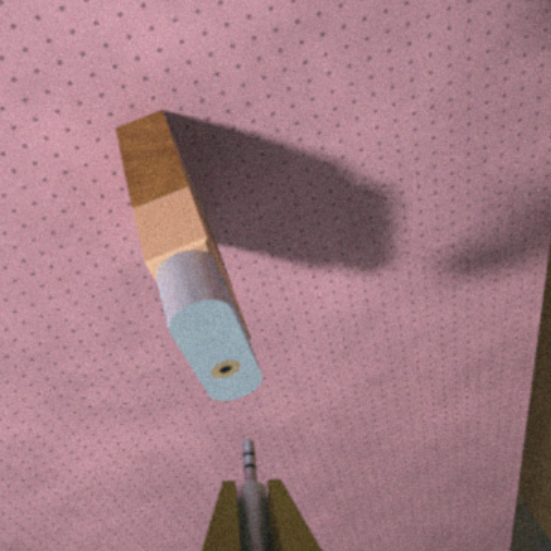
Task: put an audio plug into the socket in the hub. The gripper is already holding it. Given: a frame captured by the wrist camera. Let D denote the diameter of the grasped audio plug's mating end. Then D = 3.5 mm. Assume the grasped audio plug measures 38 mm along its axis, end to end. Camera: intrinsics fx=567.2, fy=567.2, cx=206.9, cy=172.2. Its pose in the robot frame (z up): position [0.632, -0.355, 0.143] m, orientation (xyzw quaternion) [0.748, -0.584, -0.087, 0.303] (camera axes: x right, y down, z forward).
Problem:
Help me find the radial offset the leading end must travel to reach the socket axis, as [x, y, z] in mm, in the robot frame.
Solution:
[-0.5, -0.5, -0.1]
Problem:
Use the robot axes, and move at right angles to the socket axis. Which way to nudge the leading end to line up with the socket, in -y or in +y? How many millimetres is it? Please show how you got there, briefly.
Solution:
Move right ≈ 0.2 mm, along [0.50, -0.87, -0.01]
Move away from the camera ≈ 0.6 mm, along [-0.86, -0.49, -0.09]
y: 0.2 × -0.87 + 0.6 × -0.49 = -0.5 mm
=> -y, 0.5 mm
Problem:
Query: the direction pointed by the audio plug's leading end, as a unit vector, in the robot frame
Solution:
[-0.06, -0.25, -0.97]
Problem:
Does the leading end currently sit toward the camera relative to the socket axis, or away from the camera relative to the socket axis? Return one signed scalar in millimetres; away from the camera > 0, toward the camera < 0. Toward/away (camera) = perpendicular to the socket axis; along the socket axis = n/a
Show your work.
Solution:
Leading end at [247, 441], socket at [225, 369]
Gap along the axis ≈ 22.9 mm
Pushed straight in, it lands at [224, 368]
Its miss has a component of 1.1 px toward the camera
Scale that way ≈ 1.72 px/mm
Offset = 1.1 / 1.72 = 0.6 mm
=> -0.6
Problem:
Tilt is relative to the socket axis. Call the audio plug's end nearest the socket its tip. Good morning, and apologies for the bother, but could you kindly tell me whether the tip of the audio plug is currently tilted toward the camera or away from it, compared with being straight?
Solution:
Away
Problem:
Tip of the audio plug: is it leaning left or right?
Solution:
Right.
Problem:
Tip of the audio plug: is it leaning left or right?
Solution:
Right.
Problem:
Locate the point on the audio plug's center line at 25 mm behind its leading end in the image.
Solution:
[255, 535]
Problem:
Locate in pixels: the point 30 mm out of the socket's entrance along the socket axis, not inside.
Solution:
[256, 468]
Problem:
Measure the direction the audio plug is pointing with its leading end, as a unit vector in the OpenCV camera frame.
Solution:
[-0.01, -0.46, 0.89]
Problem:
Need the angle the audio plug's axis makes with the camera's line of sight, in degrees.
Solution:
53°
